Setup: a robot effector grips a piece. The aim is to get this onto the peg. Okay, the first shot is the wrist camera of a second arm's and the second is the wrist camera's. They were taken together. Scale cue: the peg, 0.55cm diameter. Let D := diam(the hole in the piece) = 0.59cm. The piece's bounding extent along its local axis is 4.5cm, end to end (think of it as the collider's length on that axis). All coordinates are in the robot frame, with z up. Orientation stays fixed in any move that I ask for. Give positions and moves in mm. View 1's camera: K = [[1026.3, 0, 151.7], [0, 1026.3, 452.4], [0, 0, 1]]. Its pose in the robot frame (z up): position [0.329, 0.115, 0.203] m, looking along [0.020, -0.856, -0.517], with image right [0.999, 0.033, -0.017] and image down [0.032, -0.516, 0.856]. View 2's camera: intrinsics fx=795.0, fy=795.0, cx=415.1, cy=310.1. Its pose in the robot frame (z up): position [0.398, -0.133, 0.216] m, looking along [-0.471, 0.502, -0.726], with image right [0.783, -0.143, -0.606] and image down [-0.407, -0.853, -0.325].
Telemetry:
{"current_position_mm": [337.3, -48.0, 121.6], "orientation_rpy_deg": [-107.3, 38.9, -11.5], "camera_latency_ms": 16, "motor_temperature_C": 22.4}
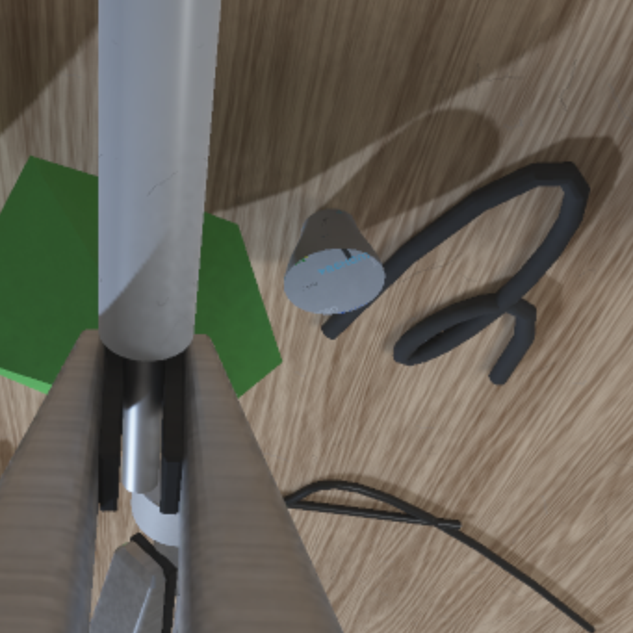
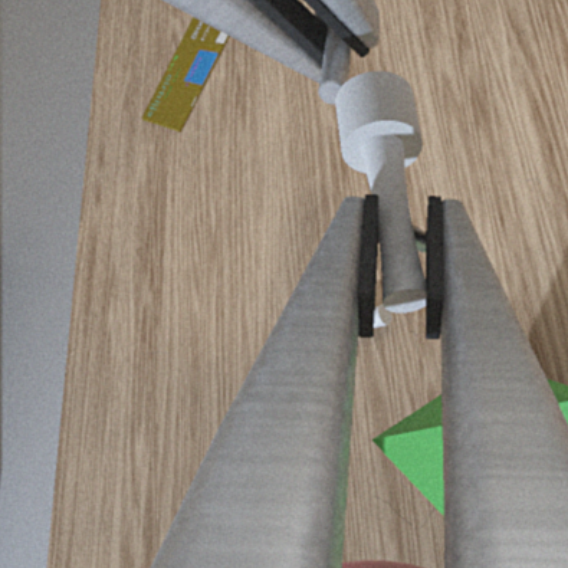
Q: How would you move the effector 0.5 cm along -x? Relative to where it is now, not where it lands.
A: [-5.0, 0.0, 0.0]
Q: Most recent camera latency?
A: 16 ms
